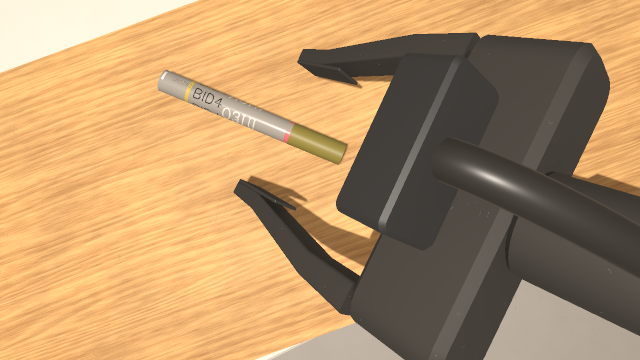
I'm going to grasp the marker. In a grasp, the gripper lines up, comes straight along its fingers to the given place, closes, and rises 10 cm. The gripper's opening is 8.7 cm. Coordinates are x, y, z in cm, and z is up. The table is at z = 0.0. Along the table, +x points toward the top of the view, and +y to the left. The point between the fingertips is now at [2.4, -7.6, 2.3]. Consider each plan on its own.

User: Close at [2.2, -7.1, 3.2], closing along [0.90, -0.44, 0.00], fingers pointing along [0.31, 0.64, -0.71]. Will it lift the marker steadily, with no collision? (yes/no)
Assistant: no

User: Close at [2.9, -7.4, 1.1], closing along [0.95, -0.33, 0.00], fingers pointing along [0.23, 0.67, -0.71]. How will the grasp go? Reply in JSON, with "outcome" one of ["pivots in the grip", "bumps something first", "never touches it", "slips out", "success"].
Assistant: {"outcome": "success"}

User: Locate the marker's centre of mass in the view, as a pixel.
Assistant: [253, 117]

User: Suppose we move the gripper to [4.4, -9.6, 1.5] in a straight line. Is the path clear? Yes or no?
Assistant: Yes

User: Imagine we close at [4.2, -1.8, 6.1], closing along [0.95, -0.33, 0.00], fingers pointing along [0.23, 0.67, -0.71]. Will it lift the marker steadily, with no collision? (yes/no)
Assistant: no

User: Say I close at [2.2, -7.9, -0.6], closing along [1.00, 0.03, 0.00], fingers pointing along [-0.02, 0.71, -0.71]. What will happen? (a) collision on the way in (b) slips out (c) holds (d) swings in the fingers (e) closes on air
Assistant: a

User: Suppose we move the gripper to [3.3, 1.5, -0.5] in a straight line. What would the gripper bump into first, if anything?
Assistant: The table
